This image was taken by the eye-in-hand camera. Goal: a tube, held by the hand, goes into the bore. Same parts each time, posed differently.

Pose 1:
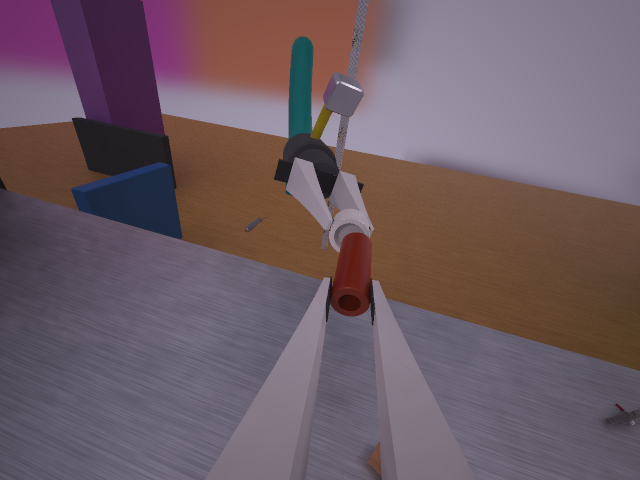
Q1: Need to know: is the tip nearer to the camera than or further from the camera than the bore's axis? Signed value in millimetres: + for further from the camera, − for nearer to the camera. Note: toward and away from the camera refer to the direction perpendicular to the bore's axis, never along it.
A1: 2

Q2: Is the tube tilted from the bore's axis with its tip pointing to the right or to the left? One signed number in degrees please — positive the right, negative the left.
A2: 3

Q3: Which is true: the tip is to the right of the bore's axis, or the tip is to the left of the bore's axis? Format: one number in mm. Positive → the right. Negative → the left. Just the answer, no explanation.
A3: 6

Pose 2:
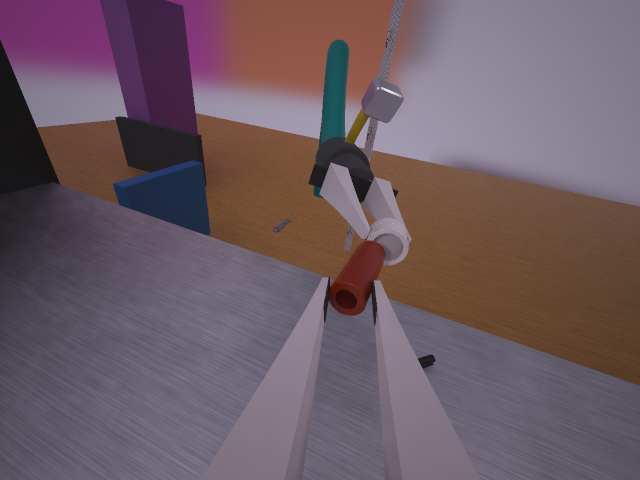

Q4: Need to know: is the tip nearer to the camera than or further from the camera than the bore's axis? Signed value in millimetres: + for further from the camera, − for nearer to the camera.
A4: 1

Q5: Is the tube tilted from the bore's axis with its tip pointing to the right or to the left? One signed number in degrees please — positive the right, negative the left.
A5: 10

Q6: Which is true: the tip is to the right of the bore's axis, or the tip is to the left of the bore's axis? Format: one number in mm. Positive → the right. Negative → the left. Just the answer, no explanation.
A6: -12

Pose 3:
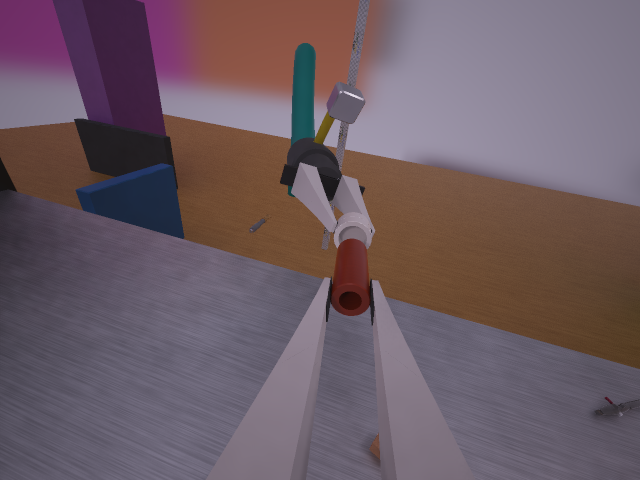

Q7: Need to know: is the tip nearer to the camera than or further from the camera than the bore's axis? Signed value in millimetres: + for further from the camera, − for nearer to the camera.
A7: 0

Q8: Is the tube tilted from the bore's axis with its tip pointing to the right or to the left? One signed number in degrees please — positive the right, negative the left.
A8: 0

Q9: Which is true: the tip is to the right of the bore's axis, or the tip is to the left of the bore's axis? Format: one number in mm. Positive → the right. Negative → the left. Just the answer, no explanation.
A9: 0
